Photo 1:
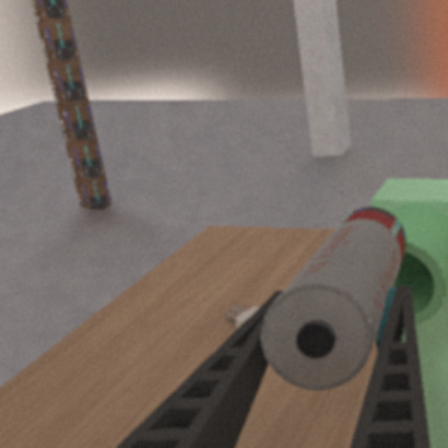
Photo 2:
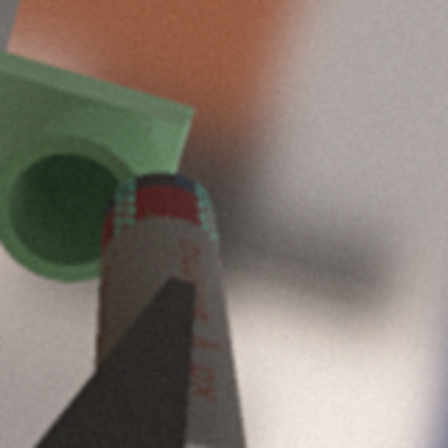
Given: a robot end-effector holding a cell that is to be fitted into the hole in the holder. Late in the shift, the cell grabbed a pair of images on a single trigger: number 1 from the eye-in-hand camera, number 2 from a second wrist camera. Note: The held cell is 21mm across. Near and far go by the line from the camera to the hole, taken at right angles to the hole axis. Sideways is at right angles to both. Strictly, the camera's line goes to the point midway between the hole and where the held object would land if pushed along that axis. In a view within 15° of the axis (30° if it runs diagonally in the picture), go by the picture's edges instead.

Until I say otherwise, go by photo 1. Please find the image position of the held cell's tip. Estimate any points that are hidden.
x=371, y=240

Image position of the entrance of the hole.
x=398, y=283

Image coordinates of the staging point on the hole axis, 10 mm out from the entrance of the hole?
x=389, y=301

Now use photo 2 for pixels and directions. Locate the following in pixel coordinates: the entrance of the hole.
x=68, y=210

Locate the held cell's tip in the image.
x=158, y=219

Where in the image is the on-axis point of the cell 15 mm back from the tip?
x=160, y=262

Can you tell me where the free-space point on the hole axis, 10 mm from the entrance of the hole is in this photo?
x=56, y=226

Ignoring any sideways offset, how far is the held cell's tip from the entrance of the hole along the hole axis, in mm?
6 mm

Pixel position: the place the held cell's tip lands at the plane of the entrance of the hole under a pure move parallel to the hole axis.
x=162, y=210

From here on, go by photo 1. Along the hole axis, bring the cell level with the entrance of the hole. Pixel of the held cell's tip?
x=377, y=232

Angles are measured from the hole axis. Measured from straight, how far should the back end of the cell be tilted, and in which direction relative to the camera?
15°, away from the camera

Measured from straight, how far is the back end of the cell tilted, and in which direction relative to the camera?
15°, toward the camera

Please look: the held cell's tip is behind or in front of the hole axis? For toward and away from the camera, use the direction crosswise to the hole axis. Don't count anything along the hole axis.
in front

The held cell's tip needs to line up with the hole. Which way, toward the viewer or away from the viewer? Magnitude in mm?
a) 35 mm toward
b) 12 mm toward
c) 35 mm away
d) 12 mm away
d

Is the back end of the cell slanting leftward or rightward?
It slants rightward.

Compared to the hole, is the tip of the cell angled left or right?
Left.

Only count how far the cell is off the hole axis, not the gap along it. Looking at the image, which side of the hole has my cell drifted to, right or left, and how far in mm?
Left, 14 mm

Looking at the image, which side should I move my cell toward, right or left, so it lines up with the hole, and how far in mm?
Right, 14 mm
